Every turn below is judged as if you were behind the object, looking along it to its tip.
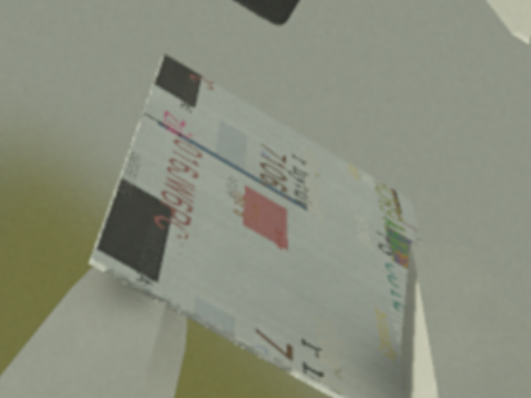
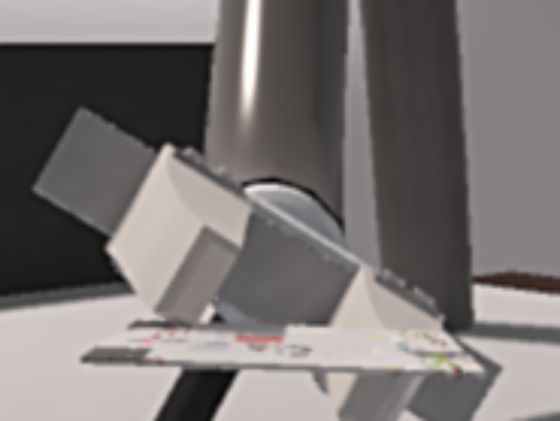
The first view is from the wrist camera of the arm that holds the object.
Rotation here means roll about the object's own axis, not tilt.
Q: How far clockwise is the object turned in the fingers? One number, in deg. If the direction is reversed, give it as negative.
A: 30
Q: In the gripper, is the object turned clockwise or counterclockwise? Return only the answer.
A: Clockwise
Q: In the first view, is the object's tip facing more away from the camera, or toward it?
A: Away
